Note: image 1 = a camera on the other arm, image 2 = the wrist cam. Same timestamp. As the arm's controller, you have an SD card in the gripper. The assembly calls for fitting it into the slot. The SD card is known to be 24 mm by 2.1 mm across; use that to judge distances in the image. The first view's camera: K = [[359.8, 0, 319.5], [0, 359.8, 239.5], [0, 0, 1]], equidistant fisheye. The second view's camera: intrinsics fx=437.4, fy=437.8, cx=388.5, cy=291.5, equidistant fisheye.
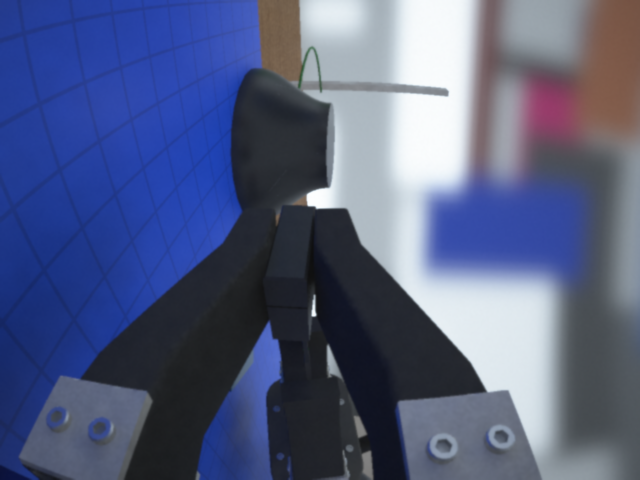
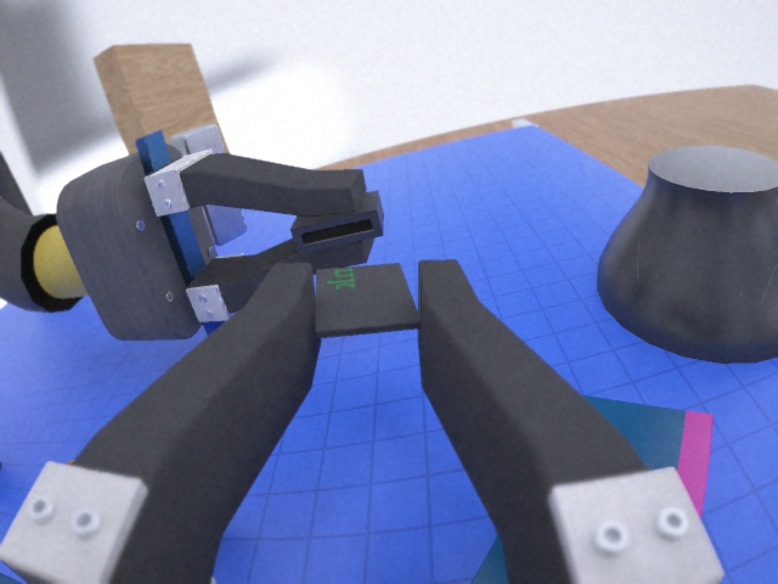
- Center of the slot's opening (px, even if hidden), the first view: [297, 298]
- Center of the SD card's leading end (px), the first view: [304, 335]
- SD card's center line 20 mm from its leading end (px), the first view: [306, 356]
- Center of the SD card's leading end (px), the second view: [358, 269]
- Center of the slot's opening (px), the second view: [336, 232]
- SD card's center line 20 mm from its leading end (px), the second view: [364, 303]
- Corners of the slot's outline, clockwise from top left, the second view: [300, 235], [369, 219], [372, 229], [303, 244]
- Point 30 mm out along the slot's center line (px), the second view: [325, 271]
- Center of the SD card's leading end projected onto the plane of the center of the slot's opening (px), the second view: [364, 226]
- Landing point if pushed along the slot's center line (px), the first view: [300, 275]
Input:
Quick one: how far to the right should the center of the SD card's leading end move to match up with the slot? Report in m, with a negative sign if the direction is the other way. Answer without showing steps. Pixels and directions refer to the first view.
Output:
-0.001
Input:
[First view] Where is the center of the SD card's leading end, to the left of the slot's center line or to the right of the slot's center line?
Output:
Right
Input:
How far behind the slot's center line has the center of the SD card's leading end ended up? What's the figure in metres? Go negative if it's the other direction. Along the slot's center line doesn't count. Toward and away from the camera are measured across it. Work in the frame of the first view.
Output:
0.010
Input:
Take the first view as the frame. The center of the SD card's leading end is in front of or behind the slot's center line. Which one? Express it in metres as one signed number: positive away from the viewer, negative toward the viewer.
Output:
0.010
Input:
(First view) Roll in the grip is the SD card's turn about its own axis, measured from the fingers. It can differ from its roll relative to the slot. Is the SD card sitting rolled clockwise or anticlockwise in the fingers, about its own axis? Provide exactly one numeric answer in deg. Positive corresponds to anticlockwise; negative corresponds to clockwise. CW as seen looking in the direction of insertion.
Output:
0.1
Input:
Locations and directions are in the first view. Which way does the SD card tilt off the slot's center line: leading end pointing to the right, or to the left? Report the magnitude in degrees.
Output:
1.3° left
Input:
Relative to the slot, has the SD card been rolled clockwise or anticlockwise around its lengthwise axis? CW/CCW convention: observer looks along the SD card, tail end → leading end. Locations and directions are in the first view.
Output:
Clockwise
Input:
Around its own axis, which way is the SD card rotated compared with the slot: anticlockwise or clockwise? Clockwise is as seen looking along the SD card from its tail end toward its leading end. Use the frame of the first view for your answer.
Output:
Clockwise
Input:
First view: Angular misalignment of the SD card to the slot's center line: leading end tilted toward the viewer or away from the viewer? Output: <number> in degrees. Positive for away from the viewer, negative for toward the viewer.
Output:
-7.9
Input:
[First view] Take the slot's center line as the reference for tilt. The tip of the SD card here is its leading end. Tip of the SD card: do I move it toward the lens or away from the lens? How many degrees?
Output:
Away from the lens, 7.9°
